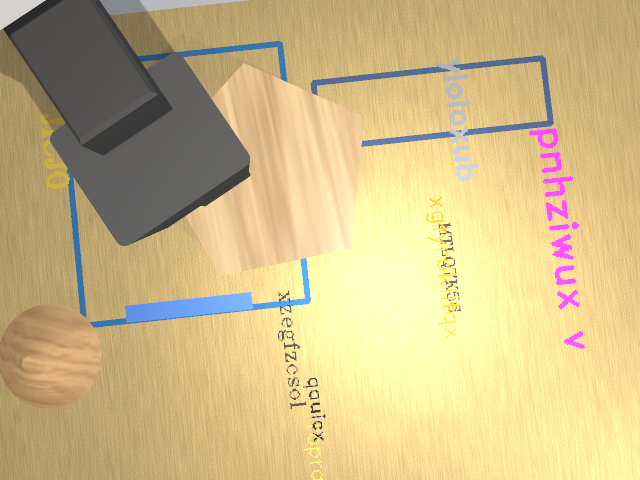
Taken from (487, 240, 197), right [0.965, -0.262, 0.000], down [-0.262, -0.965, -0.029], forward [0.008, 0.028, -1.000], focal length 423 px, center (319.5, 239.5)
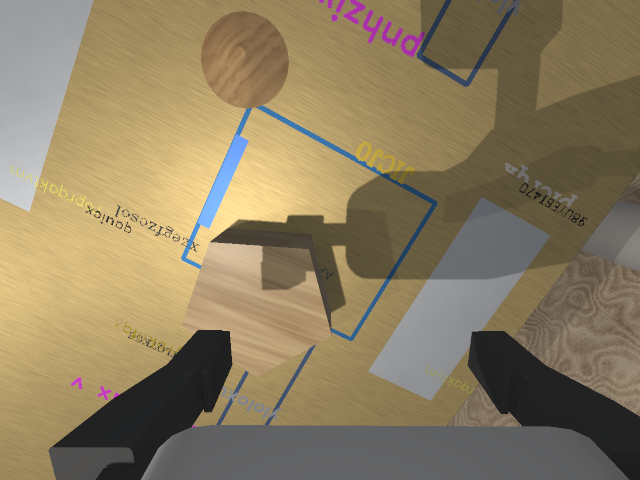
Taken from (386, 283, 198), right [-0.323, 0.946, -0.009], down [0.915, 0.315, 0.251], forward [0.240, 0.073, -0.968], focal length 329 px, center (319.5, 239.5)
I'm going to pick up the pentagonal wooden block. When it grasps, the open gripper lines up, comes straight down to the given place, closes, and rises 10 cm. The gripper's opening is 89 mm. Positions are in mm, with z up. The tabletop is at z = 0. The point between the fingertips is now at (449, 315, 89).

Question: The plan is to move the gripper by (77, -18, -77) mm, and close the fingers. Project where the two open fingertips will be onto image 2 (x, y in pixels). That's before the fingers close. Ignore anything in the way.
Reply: (205, 371) and (342, 371)

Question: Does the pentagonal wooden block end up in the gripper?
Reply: No.

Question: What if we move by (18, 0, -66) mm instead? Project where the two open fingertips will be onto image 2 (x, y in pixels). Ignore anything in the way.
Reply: (254, 309) and (406, 309)

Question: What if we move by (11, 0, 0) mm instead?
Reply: (224, 370) and (457, 371)

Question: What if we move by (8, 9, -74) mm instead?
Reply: (275, 293) and (423, 293)

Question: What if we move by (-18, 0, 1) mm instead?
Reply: (243, 306) and (493, 307)

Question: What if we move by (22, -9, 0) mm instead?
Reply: (195, 388) and (424, 389)

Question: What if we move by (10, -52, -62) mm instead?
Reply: (166, 272) and (326, 272)

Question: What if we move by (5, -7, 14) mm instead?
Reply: (196, 378) and (460, 379)
